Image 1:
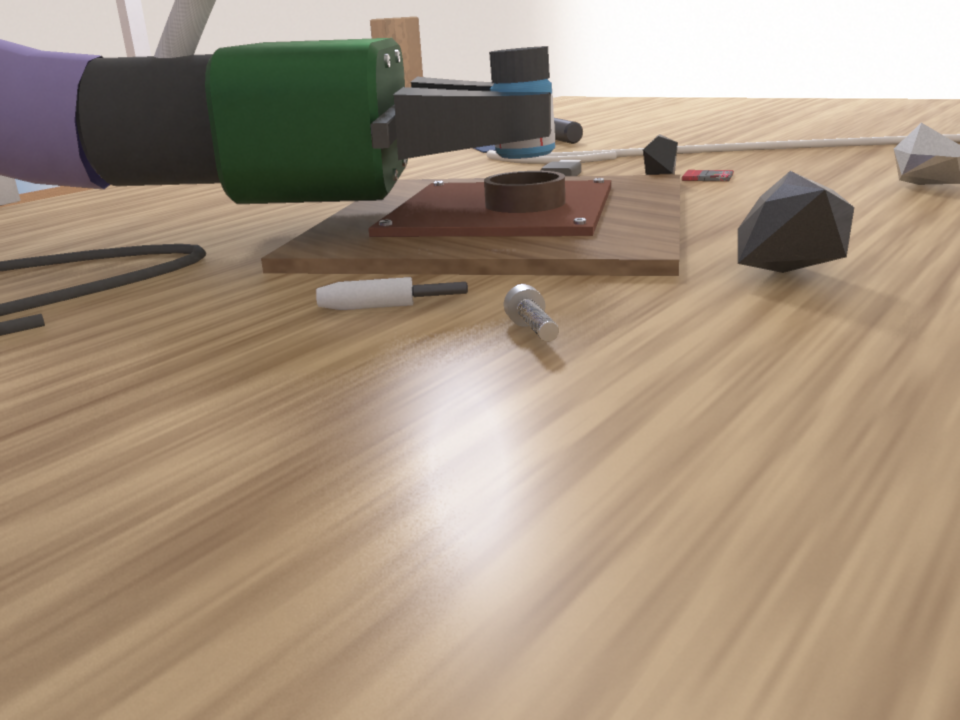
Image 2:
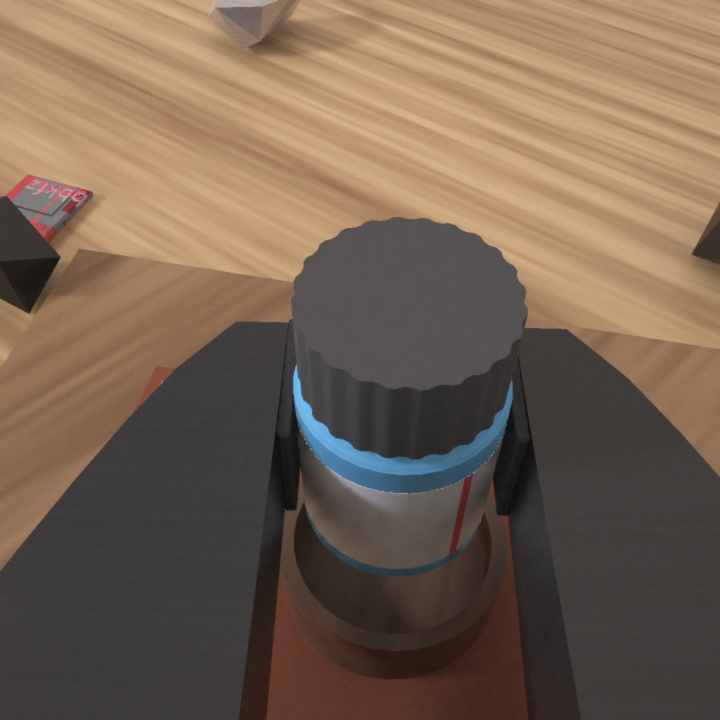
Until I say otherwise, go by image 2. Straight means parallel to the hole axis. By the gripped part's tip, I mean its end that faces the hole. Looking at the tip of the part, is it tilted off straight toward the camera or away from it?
Away

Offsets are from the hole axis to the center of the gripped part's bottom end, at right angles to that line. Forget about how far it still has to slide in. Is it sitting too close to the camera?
No
